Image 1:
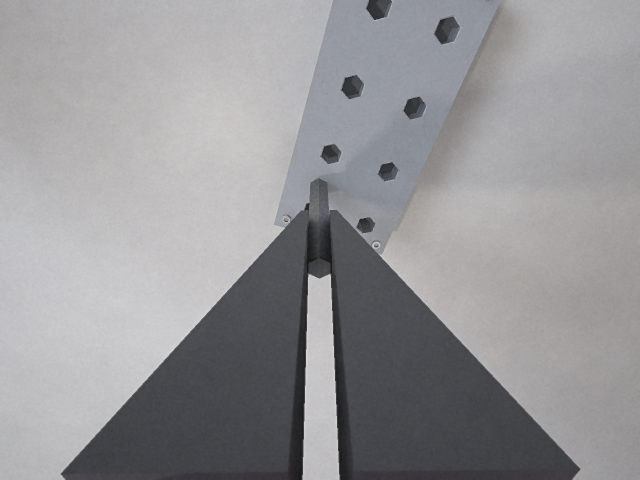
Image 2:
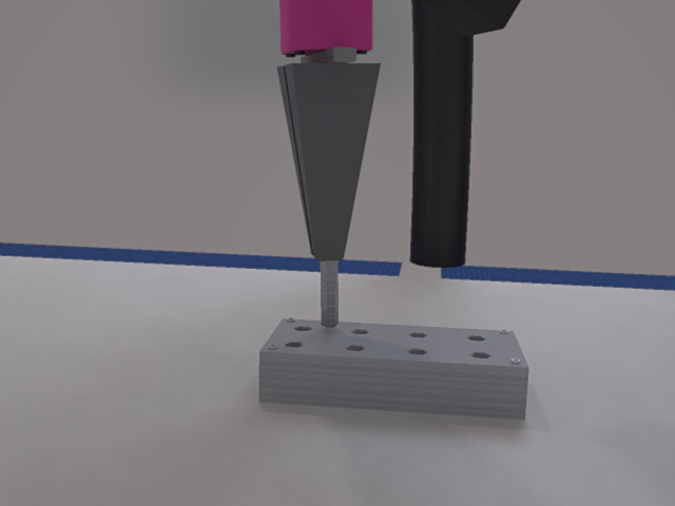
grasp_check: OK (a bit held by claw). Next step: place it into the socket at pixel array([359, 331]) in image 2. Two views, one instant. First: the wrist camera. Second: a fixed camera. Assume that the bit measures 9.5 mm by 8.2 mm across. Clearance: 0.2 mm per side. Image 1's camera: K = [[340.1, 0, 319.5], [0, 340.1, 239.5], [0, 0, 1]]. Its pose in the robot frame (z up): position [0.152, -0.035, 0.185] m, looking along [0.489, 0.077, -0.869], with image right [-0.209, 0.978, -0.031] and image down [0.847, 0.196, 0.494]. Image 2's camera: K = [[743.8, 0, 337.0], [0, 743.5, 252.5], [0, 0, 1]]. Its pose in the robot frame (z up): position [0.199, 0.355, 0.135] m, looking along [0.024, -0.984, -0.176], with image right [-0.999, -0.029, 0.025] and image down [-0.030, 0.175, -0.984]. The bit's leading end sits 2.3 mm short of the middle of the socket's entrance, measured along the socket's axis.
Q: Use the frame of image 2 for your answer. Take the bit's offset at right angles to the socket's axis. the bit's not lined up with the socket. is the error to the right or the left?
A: to the left
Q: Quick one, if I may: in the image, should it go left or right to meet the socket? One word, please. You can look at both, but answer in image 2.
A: right
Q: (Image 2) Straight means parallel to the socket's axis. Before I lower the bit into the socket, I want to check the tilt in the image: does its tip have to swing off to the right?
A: No
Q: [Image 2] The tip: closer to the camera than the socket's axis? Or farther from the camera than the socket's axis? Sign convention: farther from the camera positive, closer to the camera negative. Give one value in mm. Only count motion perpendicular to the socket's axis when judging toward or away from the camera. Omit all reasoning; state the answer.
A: 2.7
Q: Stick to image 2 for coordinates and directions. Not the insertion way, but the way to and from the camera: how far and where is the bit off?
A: 2.7 mm too far from the camera
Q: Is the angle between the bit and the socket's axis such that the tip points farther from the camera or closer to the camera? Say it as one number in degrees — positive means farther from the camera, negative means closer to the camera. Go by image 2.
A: 3
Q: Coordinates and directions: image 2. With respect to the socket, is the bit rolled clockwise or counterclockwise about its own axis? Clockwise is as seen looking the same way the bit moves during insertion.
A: counterclockwise
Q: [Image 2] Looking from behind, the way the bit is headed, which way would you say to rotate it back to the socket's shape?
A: Clockwise.
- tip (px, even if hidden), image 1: [318, 186]
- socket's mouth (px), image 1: [331, 154]
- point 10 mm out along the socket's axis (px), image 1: [331, 160]
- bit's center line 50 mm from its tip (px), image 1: [319, 241]
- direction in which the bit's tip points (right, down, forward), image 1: [-0.01, -0.53, 0.85]
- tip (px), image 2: [329, 325]
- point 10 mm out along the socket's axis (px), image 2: [360, 313]
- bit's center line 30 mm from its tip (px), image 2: [329, 270]
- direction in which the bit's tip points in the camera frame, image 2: [0.01, 0.98, 0.22]
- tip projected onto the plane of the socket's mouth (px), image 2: [329, 329]
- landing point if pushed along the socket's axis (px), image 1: [318, 185]
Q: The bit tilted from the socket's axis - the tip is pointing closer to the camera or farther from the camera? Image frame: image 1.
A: closer
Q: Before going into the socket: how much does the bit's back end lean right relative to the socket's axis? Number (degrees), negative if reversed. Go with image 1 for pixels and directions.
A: 2
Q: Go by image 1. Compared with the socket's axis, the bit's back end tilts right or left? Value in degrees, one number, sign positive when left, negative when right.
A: -2
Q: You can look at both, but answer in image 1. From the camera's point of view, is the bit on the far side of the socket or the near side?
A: The far side
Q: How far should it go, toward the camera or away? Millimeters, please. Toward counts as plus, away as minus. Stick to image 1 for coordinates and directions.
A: +15.4 mm
